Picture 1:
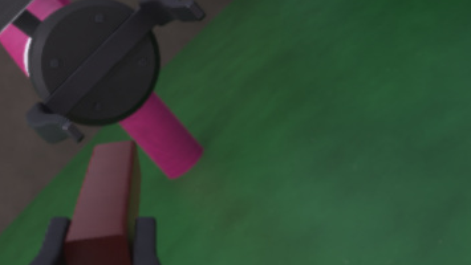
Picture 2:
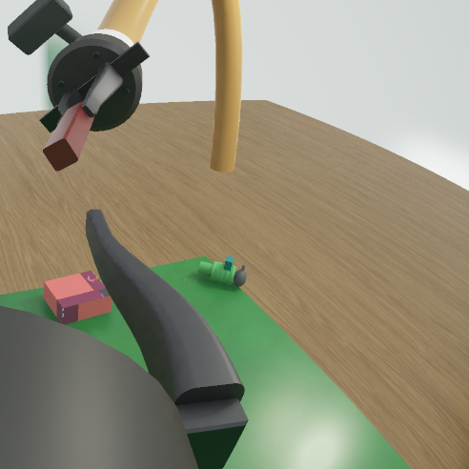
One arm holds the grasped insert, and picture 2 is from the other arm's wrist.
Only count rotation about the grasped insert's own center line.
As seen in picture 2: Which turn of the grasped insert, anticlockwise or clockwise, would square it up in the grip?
anticlockwise

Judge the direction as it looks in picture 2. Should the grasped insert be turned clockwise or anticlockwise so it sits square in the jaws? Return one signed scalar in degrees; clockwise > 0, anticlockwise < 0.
-8

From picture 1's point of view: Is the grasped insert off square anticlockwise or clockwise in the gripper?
anticlockwise

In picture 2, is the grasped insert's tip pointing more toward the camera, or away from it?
toward
